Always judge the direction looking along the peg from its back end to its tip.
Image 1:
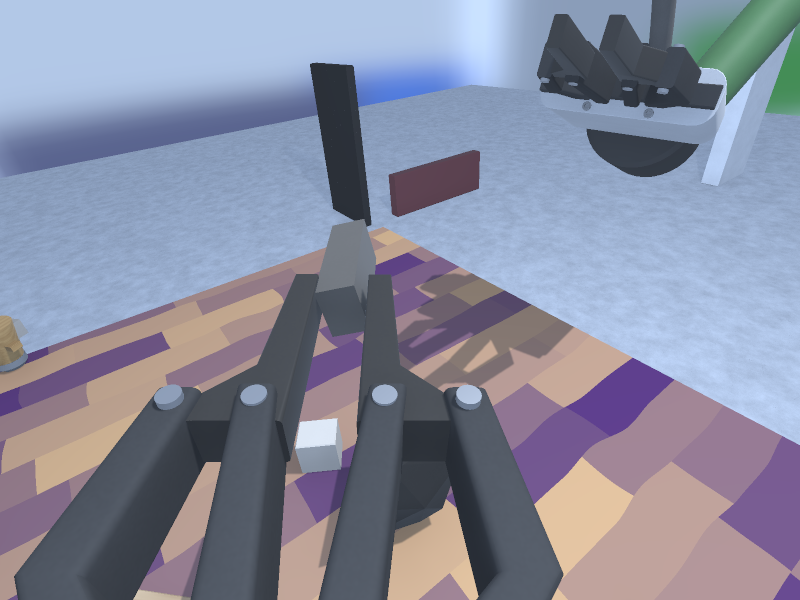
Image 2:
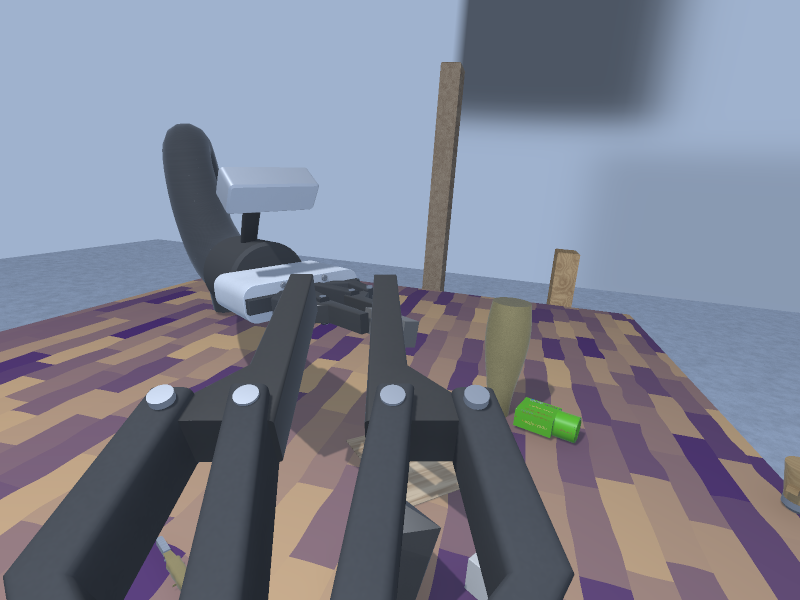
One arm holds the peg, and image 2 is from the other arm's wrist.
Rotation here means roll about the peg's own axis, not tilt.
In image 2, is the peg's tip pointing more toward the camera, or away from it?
toward
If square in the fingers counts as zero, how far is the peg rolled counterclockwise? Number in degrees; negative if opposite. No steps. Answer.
14
